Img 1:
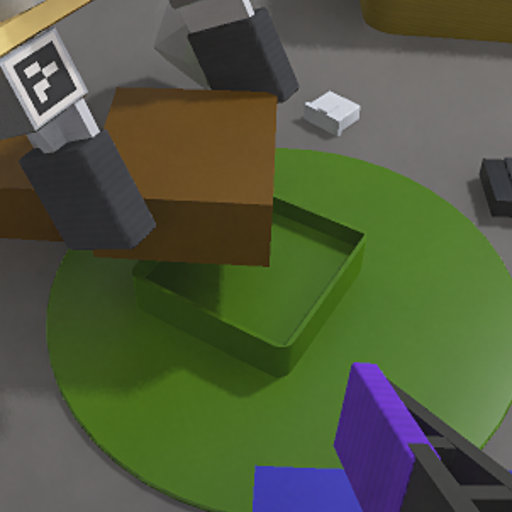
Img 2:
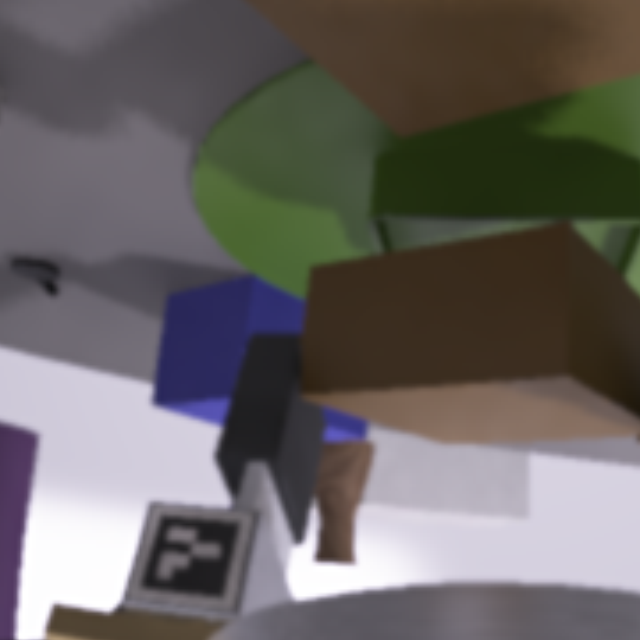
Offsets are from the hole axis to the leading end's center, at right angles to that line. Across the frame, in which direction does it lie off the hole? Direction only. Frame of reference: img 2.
left
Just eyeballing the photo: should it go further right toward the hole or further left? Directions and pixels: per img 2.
It should go further right.
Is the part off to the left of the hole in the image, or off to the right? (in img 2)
It's off to the left.
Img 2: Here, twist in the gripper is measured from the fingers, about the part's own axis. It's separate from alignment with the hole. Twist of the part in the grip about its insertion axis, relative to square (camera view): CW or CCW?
CCW
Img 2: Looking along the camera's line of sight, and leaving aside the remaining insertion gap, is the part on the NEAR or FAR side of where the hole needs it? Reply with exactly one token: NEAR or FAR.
NEAR
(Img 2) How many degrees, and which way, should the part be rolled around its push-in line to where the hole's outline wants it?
28° clockwise.
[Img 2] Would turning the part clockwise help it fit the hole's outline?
Yes.
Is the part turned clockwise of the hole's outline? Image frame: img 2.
No.
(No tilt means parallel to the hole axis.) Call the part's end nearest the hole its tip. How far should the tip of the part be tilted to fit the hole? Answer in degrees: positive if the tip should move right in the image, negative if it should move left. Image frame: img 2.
-2°
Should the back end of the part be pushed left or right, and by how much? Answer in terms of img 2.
Right, 2°
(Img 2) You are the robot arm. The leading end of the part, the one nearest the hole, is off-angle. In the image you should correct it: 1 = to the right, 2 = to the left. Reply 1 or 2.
2
